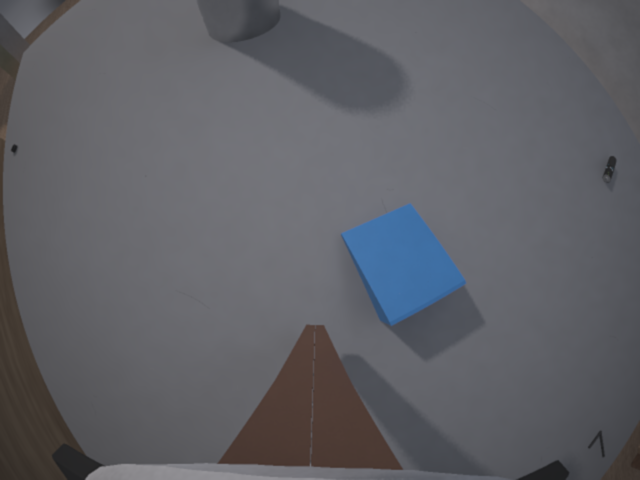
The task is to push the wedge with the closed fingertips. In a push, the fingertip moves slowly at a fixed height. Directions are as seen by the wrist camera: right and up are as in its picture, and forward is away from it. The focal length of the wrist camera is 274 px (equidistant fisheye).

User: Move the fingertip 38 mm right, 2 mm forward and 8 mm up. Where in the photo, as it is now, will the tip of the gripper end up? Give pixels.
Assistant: [389, 314]

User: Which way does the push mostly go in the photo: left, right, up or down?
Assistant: right

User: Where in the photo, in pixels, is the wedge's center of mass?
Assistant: [405, 270]

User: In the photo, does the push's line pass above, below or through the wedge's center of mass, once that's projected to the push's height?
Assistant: Below it

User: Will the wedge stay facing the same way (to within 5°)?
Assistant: No
